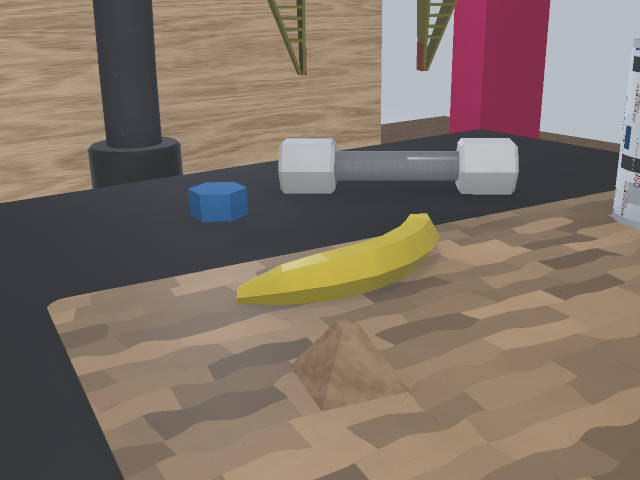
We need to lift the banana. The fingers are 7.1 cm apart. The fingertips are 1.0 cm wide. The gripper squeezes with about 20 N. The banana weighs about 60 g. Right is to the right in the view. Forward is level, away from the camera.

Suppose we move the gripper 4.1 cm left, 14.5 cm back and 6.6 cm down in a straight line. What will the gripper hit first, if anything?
Nothing
